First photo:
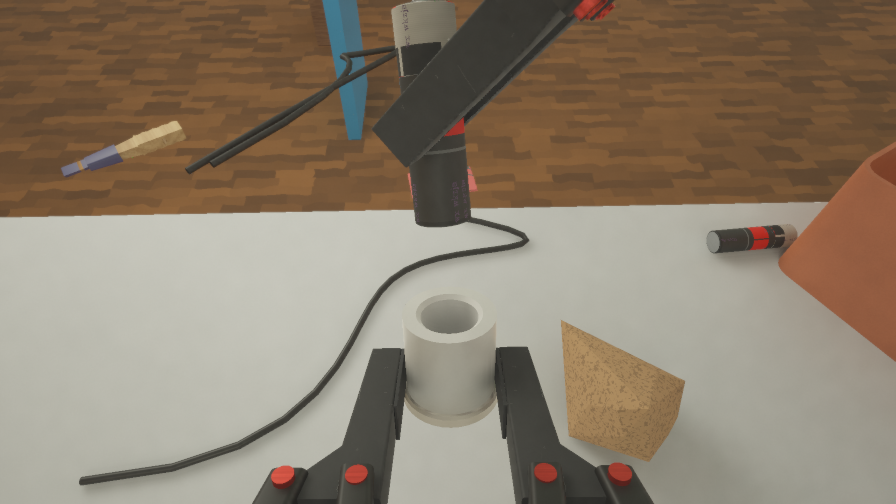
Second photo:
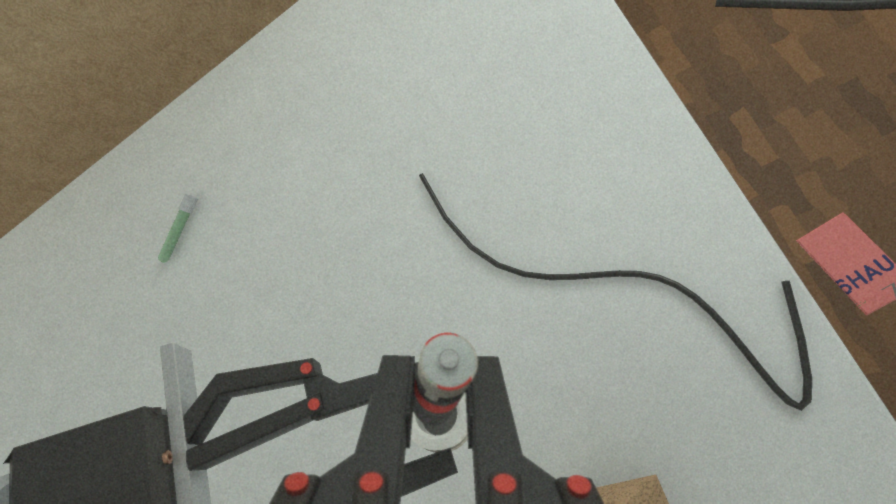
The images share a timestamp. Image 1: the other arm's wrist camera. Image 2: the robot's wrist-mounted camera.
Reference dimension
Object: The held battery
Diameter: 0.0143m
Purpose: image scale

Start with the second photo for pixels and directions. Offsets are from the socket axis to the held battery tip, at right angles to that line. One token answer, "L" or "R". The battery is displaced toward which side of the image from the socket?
R

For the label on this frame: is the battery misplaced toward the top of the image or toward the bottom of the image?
Top

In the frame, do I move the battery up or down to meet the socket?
down

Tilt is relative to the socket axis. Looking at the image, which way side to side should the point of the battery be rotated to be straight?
Right

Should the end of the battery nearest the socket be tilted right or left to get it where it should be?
right

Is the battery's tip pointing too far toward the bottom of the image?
Yes

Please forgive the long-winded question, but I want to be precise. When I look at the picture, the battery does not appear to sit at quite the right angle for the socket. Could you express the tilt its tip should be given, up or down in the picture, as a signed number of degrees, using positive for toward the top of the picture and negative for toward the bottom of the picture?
+7.5°

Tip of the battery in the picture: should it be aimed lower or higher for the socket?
higher
